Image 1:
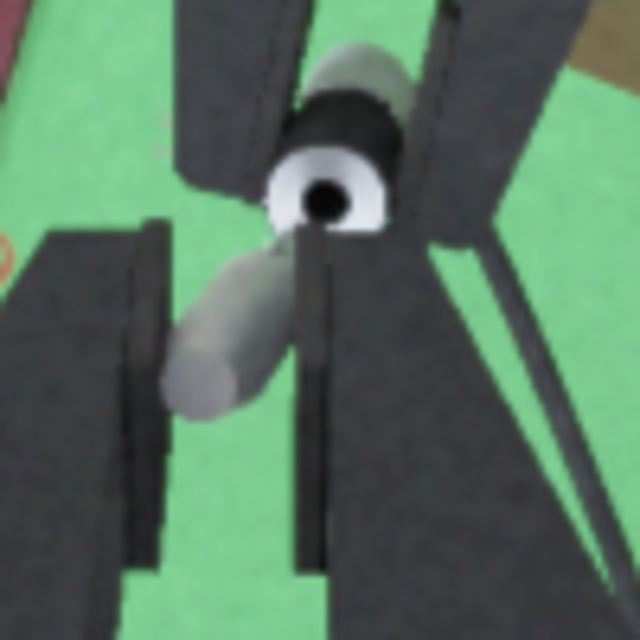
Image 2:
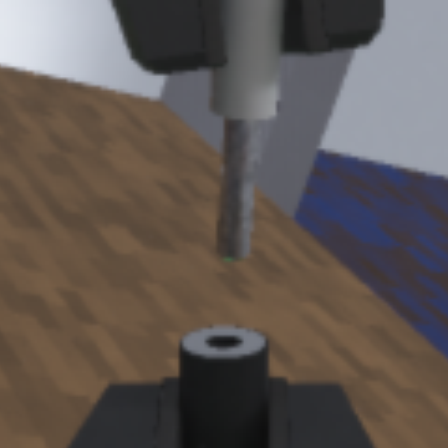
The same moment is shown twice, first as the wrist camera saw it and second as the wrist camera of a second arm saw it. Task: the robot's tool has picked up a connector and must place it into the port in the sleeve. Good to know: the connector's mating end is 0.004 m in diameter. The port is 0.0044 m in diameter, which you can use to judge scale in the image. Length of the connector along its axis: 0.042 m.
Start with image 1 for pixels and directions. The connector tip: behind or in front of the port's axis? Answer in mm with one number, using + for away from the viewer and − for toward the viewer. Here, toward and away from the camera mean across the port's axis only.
1

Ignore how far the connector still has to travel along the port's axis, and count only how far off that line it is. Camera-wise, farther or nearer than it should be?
Farther

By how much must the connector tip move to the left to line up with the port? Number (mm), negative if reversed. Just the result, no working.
-1

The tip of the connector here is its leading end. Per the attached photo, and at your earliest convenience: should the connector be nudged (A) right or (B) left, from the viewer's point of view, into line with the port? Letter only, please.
A

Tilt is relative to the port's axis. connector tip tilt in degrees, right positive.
5

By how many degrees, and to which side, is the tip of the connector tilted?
5° to the right

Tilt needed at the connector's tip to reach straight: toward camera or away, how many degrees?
Toward, 4°

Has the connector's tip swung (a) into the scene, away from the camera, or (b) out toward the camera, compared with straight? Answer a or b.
a
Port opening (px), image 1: (325, 203)
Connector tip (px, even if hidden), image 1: (299, 249)
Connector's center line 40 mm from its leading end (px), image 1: (203, 378)
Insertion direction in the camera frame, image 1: [0.12, -0.14, 0.98]
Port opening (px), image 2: (223, 342)
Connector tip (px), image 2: (231, 256)
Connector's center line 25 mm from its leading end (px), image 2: (247, 50)
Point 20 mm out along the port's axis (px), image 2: (222, 179)
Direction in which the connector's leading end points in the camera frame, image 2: [-0.07, 0.93, 0.36]
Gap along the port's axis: 10 mm
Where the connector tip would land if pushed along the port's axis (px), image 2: (232, 339)
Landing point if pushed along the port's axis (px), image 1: (311, 211)
